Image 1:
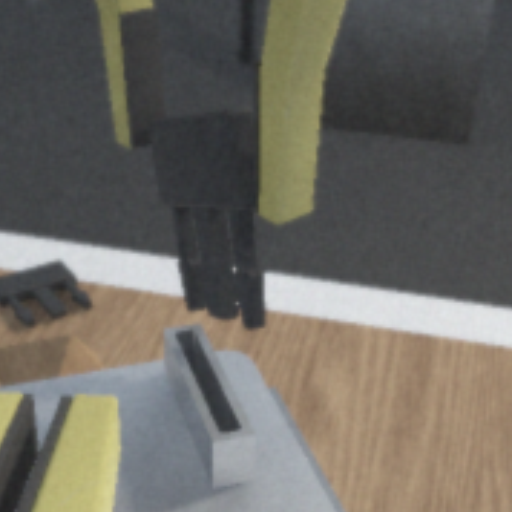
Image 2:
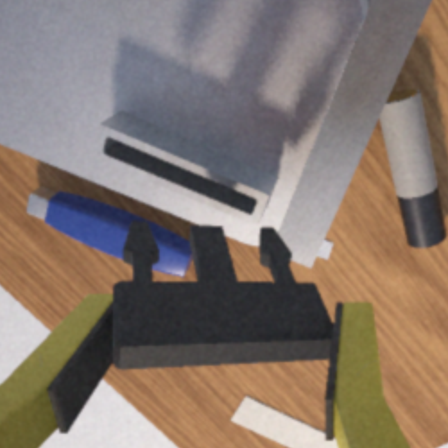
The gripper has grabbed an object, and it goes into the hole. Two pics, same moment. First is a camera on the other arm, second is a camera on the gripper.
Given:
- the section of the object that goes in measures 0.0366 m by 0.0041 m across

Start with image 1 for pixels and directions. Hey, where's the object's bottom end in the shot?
(224, 317)
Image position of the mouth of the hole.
(205, 377)
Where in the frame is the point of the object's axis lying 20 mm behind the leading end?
(211, 227)
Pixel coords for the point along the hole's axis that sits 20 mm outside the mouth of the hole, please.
(205, 298)
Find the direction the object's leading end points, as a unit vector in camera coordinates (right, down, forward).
[0.12, 0.95, 0.27]
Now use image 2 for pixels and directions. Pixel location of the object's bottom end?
(205, 231)
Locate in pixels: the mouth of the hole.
(181, 177)
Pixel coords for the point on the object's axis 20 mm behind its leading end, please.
(217, 280)
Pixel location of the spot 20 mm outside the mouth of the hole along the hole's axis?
(151, 209)
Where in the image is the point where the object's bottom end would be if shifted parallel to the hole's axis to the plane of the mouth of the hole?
(214, 218)
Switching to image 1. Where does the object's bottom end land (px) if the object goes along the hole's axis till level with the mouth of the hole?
(223, 345)
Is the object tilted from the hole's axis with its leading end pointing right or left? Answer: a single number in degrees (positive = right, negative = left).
8
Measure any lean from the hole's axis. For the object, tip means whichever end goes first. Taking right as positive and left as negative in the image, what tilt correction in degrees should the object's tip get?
-8°
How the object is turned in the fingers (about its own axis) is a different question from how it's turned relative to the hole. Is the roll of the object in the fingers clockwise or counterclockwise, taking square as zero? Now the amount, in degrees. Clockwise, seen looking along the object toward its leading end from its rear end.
13 deg clockwise
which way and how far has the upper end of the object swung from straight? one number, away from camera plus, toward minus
+22°
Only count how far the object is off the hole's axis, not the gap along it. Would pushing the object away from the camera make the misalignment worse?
Yes
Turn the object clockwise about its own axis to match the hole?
Yes
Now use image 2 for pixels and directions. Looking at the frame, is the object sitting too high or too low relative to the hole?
Too low
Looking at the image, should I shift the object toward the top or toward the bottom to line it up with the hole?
Shift it toward the top of the image.
